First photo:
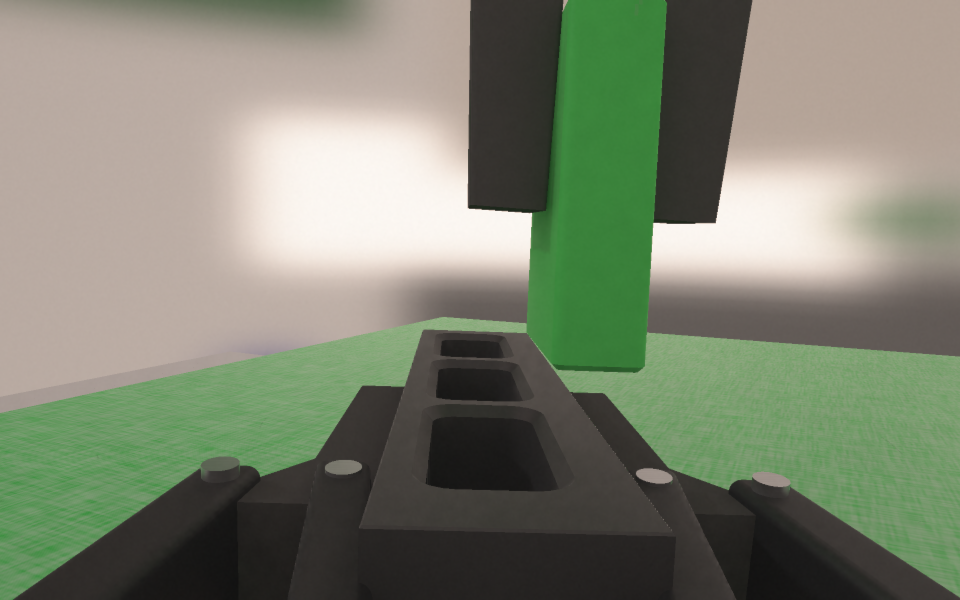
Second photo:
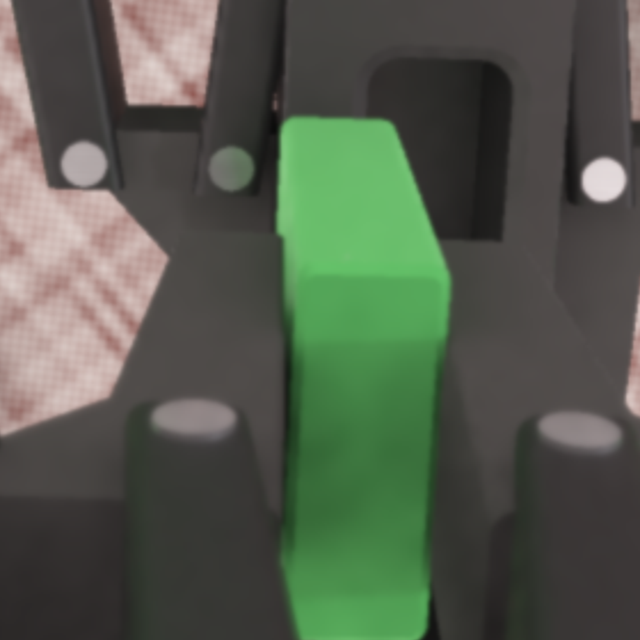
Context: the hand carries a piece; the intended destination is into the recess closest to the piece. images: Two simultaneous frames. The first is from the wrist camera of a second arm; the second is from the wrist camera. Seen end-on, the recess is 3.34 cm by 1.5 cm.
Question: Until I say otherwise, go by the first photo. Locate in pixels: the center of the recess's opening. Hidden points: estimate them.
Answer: [487, 439]

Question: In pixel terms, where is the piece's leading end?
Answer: [576, 352]

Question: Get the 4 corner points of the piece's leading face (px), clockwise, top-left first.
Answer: [530, 336], [591, 338], [639, 372], [557, 370]

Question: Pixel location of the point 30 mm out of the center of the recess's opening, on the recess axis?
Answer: [497, 206]

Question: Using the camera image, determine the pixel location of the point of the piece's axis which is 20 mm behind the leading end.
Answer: [584, 197]

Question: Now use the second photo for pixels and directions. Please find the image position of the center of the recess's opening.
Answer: [434, 221]

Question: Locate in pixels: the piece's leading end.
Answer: [331, 265]

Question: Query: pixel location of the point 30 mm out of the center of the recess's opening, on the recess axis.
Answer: [477, 328]

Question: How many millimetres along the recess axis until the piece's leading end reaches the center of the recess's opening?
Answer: 12 mm

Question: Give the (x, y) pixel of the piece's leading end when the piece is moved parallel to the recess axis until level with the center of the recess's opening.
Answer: [324, 227]

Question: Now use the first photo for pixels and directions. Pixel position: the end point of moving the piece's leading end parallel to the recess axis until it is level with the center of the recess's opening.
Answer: [571, 439]

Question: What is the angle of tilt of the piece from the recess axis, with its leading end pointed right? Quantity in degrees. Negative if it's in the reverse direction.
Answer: 0.1

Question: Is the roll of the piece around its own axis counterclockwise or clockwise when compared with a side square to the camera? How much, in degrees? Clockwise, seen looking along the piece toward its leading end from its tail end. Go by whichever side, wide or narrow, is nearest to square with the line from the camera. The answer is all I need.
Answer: 10.4 degrees counterclockwise

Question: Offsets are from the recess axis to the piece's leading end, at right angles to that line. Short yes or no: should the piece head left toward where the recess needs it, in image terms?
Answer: Yes

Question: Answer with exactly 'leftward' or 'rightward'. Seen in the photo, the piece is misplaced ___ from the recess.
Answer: rightward

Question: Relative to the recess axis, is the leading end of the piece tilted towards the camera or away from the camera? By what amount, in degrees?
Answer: 0.7 degrees towards

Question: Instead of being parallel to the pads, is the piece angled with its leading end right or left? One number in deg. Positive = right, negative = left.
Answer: 1.8

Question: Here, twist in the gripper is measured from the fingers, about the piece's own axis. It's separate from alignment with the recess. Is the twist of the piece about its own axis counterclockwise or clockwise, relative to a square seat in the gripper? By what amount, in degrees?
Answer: 0.0 degrees

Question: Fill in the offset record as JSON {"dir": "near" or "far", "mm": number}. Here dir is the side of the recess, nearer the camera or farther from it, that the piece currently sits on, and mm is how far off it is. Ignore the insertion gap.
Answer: {"dir": "far", "mm": 2}

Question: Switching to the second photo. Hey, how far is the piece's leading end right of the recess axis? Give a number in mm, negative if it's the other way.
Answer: -11

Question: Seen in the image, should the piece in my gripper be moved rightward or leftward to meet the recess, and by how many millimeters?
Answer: Rightward, 11 mm

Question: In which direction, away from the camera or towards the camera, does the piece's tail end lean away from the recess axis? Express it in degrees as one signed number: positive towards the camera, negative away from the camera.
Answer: -0.7
